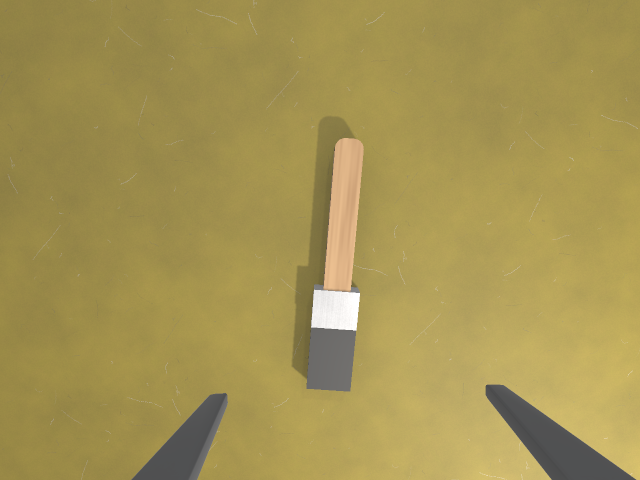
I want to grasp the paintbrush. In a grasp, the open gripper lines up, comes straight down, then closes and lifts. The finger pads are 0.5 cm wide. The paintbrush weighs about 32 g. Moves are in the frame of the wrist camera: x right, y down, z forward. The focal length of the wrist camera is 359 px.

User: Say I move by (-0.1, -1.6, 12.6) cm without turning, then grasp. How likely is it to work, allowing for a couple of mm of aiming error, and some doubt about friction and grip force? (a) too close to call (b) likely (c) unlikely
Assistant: a

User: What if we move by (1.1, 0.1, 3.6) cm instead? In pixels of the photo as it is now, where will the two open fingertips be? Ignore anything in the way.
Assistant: (277, 363) and (472, 357)

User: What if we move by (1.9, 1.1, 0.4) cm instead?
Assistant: (291, 426) and (539, 418)

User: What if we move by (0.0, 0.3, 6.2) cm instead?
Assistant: (260, 347) and (426, 342)

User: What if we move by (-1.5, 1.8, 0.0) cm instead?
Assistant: (178, 456) and (436, 448)
